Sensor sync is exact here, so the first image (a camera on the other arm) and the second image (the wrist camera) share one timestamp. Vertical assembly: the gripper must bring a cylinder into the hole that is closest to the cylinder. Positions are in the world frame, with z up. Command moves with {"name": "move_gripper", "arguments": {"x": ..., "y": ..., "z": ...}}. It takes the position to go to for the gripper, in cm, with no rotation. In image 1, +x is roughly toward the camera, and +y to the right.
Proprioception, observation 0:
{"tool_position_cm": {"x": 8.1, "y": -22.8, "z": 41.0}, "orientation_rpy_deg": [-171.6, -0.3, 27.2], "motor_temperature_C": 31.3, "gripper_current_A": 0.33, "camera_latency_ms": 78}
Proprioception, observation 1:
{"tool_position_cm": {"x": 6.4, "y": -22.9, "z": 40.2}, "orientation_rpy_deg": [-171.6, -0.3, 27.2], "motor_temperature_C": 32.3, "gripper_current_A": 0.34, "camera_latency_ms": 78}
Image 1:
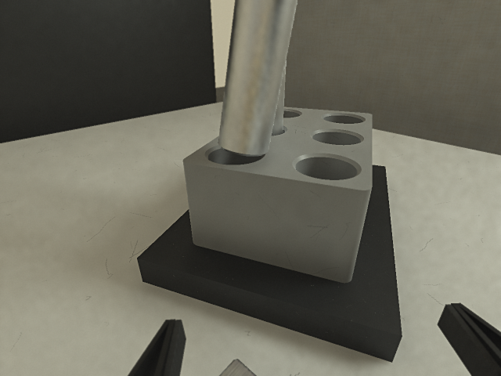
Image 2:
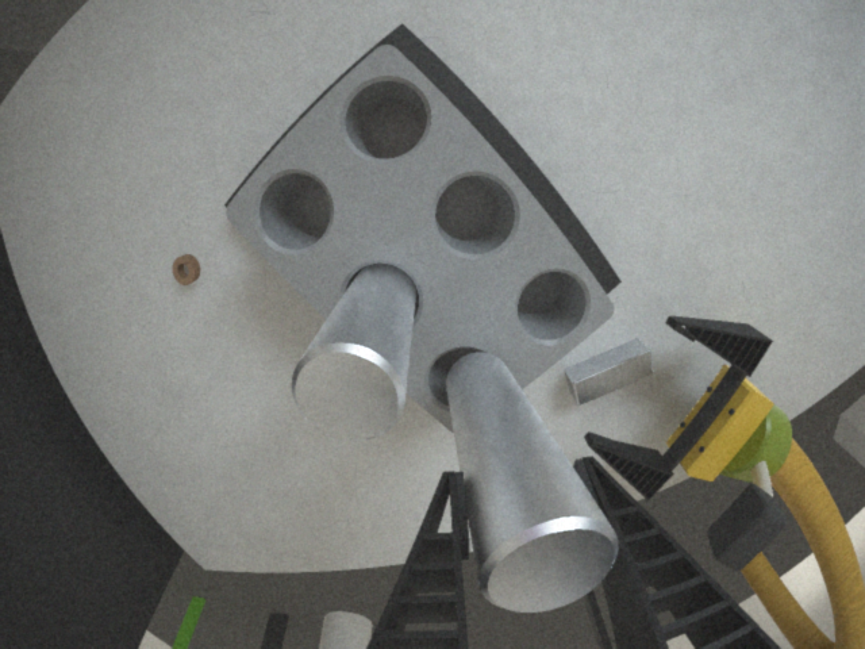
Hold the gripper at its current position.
{"name": "move_gripper", "arguments": {"x": 6.4, "y": -22.9, "z": 40.2}}
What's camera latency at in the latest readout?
78 ms
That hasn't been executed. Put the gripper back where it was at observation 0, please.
{"name": "move_gripper", "arguments": {"x": 8.1, "y": -22.8, "z": 41.0}}
